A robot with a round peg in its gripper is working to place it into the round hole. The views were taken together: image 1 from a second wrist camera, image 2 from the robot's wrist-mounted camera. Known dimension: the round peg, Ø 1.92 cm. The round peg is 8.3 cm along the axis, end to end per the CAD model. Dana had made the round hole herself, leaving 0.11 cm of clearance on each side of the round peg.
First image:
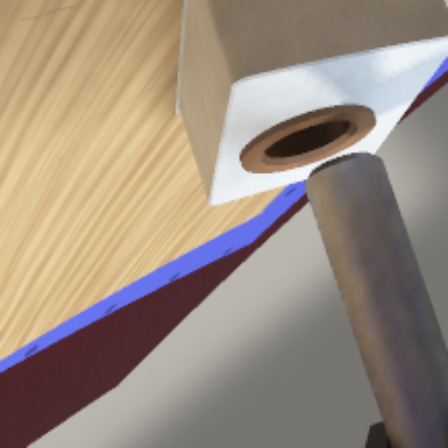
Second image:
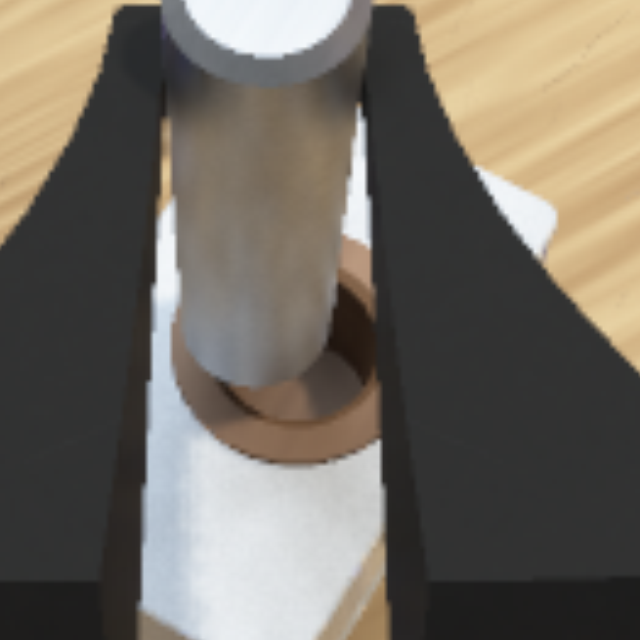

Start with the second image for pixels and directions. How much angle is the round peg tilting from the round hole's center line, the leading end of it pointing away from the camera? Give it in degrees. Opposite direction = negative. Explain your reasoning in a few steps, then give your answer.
Leading end at [255, 322]
50 mm back along its center line: [261, 148]
If it were straight, that would be at [253, 144]
The difference has a component of 3.6 px towards the camera
At about 8.55 px/mm, that's 3.6 / 8.55 = 0.4 mm
Its tail end leans asin(0.4 / 50) = 0° that way
Final answer: 0
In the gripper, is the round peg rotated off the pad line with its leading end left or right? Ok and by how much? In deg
Left, 1°
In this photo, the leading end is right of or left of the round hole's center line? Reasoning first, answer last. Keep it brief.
Leading end at [255, 322], round hole at [297, 341]
Gap along the axis ≈ 8.3 mm
Pushed straight in, it lands at [255, 345]
Its miss has a component of 41.7 px left
Scale that way ≈ 7.58 px/mm
Offset = 41.7 / 7.58 = 5.5 mm
Final answer: Left
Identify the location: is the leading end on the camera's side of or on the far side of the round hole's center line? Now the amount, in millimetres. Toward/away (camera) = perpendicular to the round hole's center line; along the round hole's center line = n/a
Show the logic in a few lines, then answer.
The second image: leading end at [255, 322], round hole at [297, 341]
The first image: leading end at [340, 165], round hole at [309, 143]
Let g be the gap along the axis, d the offset away from the second image's camera, and s the offset to the right in the second image
s ≈ -5.5 mm
In the second image it looks 2.2 mm out along the axis: 0.36 g + 0.93 d + 0.03 s = 2.2
In the first image it looks 7.3 mm out along the axis: 0.95 g + 0.3 d + 0.07 s = 7.3
Solving: g = 8.3 mm, d = -0.7 mm
Final answer: Camera's side, 0.7 mm
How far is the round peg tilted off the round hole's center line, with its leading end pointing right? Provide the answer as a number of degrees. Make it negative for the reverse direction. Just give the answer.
-1
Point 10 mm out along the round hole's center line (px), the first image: [322, 181]
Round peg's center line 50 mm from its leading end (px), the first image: [409, 368]
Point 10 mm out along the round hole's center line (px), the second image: [298, 312]
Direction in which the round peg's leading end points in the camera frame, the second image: [-0.02, 0.50, 0.86]
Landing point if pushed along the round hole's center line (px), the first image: [329, 134]
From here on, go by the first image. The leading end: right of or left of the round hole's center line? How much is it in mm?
Right, 5.2 mm
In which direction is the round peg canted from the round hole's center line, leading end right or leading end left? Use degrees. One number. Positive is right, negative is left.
1
